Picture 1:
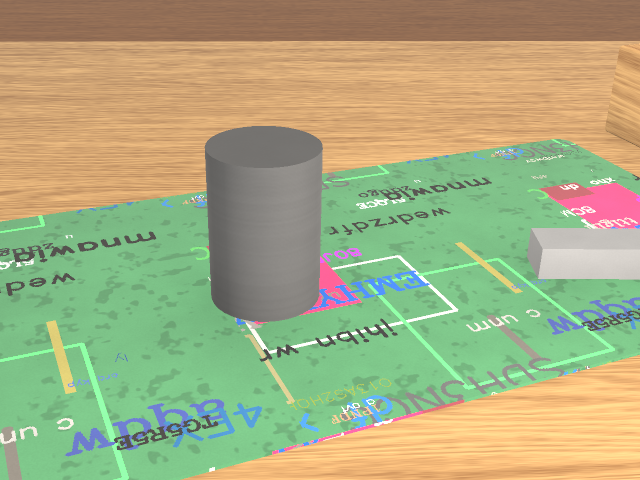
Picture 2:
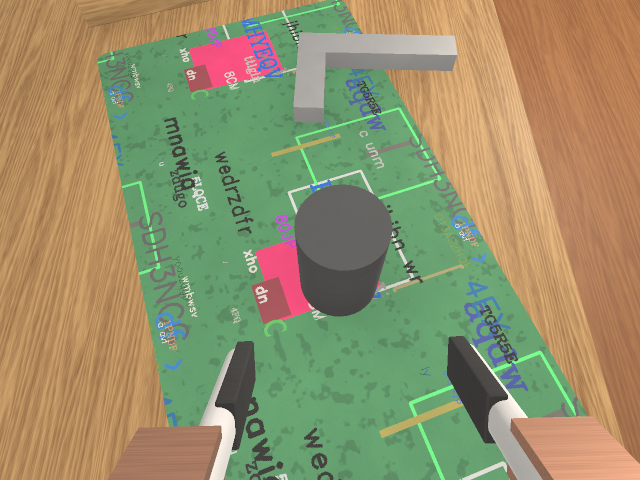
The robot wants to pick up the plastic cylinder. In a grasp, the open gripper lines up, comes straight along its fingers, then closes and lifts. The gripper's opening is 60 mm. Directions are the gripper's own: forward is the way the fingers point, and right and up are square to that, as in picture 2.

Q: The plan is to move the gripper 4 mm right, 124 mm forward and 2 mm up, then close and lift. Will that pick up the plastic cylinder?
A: Yes.
